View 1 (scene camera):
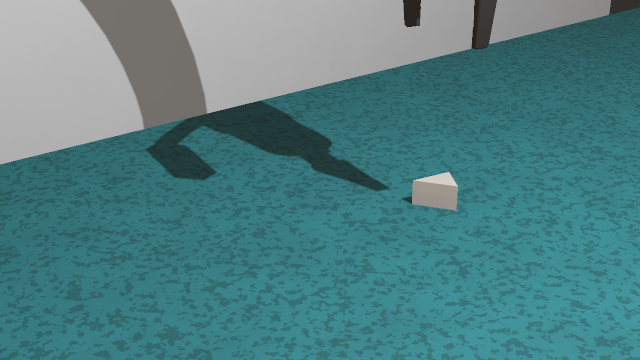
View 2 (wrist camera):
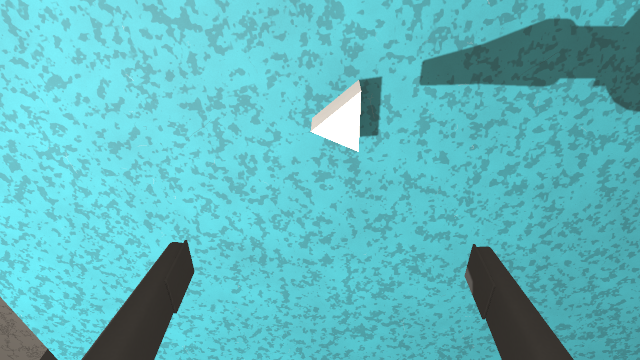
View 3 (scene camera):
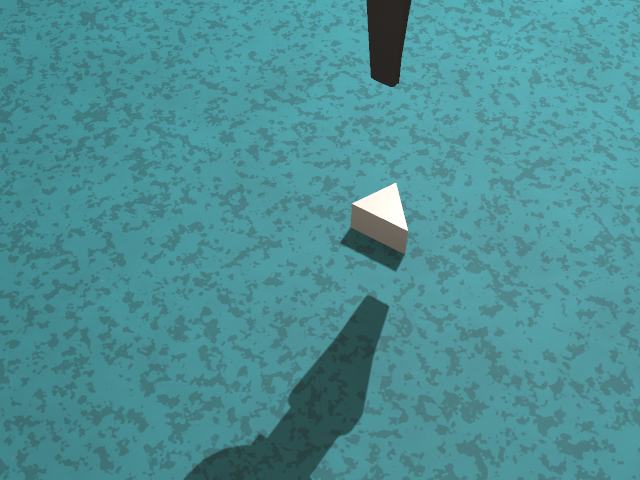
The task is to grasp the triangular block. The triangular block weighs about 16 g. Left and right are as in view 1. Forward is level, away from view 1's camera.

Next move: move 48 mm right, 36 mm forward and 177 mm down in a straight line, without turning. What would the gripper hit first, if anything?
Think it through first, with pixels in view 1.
Path of the gripper's tip: [444, 36] to [476, 203]
Height above the table: 167 mm to -10 mm
After 176 mm, a finger hits the table at [440, 180].
Answer: The table
